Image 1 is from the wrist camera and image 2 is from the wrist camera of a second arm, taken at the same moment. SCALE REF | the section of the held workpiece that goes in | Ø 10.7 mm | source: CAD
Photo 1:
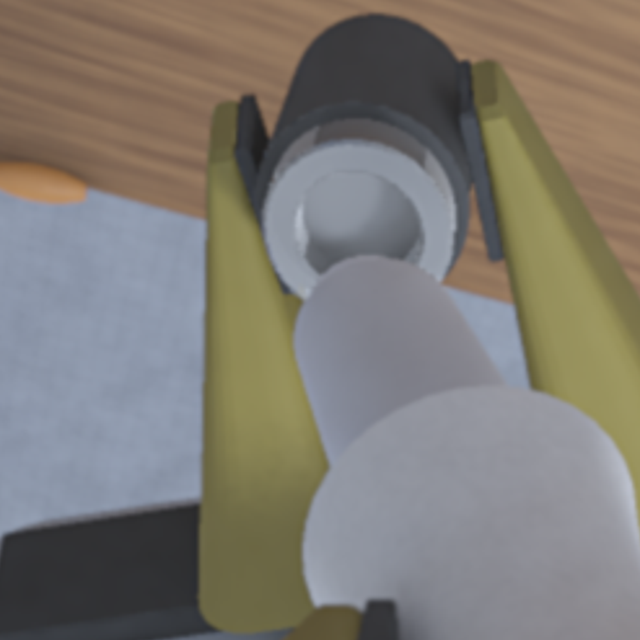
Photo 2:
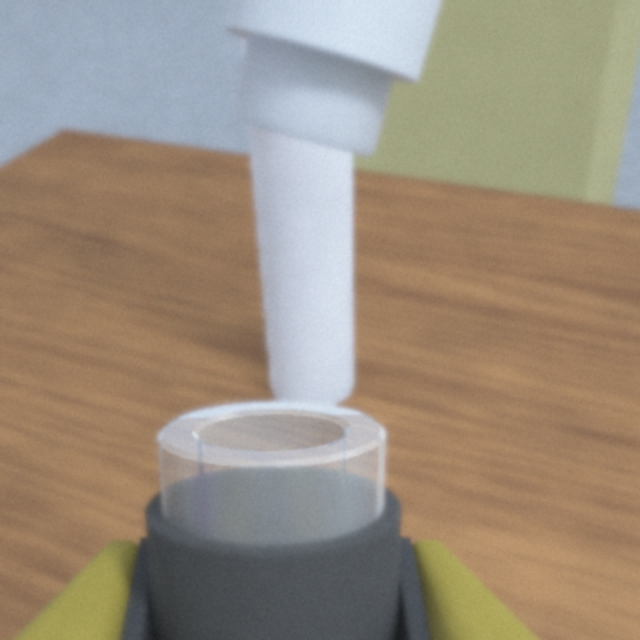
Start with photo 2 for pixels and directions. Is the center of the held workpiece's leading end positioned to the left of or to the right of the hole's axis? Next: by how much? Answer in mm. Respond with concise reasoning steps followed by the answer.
Tip at (301, 139), hole at (271, 428)
Gap along the axis ≈ 21.3 mm
Pushed straight in, it lands at (303, 423)
Its miss has a component of 32.1 px to the right
Scale that way ≈ 12.2 px/mm
Offset = 32.1 / 12.2 = 2.6 mm
Final answer: right, 2.6 mm

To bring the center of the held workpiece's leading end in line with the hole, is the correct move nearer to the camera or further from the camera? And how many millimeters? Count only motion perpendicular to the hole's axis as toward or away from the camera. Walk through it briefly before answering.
Photo 2: tip at (301, 139), hole at (271, 428)
Photo 1: tip at (366, 312), hole at (358, 235)
Let g be the gap along the axis, d the offset away from photo 2's camera, and s the offset to the right in photo 2
s ≈ 2.6 mm
In photo 2 it looks 20.9 mm out along the axis: 0.96 g + 0.26 d = 20.9
In photo 1 it looks 6.1 mm out along the axis: 0.38 g - 0.85 d - 0.37 s = 6.1
Solving: g = 21.4 mm, d = 1.3 mm
Final answer: nearer, 1.3 mm

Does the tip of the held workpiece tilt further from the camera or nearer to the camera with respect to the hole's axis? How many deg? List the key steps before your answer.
If it were straight, the held workpiece would be seen about 91° from end-on
It's seen about 89° from end-on
Its rear end leans 91 - 89 = 2° nearer to the camera, so its tip points further from the camera
Final answer: further, 2°
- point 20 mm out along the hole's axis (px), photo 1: (340, 323)
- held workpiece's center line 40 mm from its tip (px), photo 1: (480, 554)
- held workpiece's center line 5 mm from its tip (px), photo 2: (319, 63)
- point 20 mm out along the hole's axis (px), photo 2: (266, 159)
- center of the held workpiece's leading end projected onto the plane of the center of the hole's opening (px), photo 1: (381, 219)

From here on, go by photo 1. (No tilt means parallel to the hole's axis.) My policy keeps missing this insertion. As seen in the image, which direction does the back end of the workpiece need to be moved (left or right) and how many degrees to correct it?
Left, 14 degrees

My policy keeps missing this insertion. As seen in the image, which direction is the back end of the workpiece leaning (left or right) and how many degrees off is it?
Right, 14 degrees
